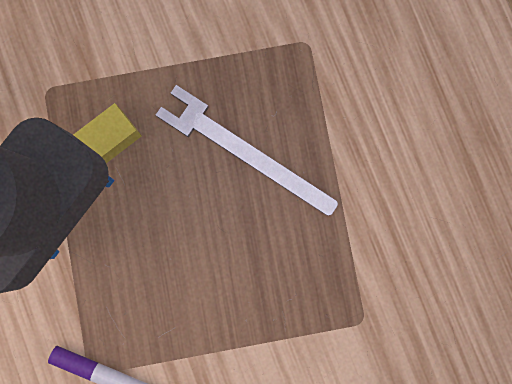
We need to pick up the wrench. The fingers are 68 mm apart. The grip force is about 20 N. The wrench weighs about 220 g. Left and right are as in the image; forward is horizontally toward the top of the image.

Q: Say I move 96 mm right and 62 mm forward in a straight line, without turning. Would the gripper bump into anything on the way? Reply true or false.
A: false
